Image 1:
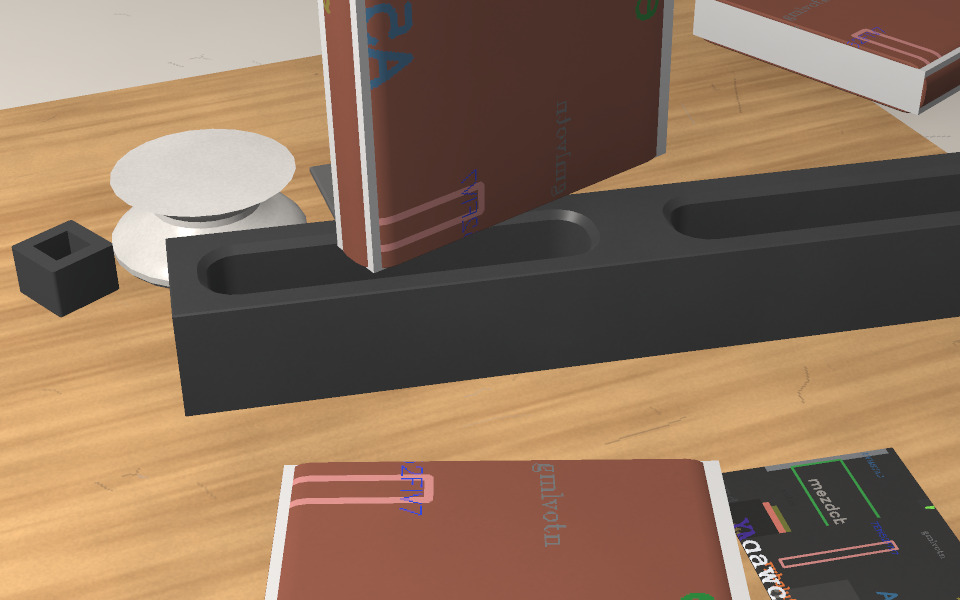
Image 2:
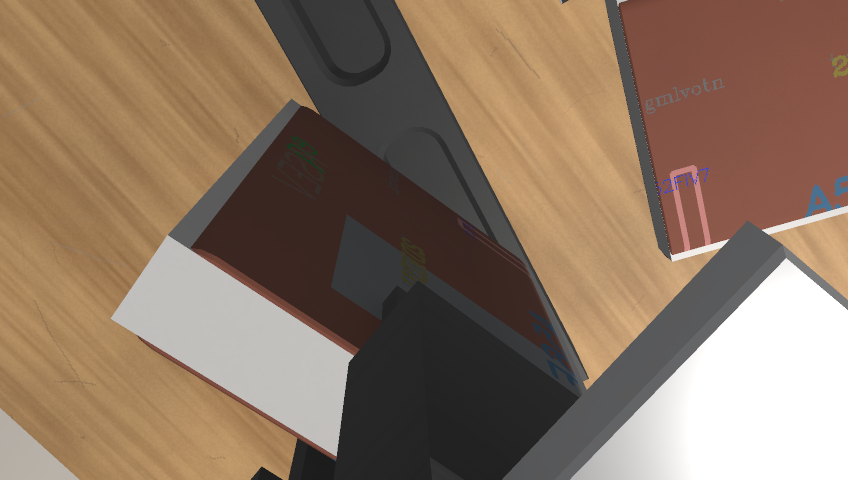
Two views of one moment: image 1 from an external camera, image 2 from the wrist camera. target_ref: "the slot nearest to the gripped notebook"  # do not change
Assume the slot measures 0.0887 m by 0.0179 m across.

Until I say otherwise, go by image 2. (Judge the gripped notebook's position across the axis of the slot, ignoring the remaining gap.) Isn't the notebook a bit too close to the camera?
Yes
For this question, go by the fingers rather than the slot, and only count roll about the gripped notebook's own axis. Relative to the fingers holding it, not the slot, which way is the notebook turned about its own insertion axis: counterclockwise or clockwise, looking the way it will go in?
Counterclockwise
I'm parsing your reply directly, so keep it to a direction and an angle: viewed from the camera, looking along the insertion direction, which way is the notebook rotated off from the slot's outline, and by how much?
counterclockwise 25°
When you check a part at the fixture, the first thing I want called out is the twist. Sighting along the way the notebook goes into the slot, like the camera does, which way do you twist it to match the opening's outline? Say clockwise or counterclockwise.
clockwise
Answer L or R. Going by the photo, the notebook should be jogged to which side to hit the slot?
R
